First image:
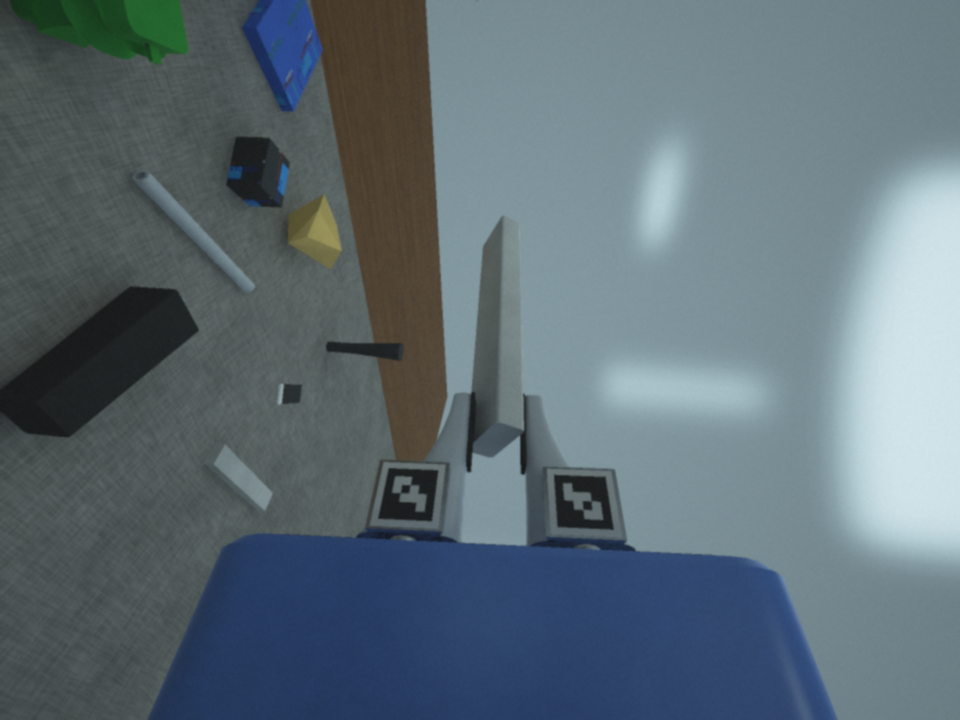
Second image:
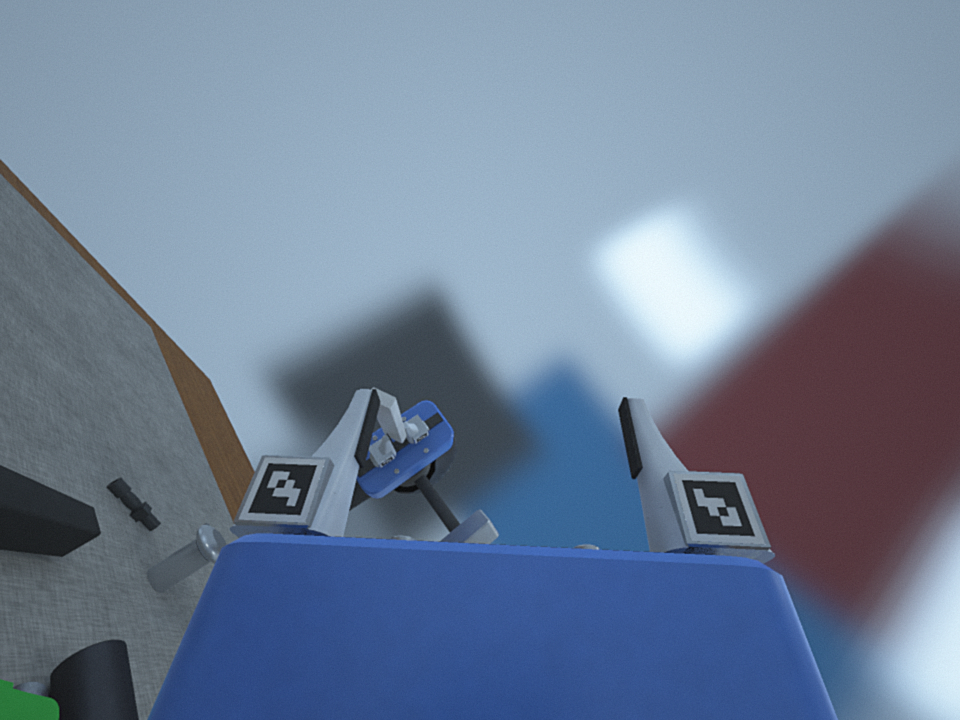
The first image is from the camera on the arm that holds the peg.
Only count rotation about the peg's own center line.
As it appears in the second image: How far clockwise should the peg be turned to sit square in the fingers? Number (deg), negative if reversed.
29
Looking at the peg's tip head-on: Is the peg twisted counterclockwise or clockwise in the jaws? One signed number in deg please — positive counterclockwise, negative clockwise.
29
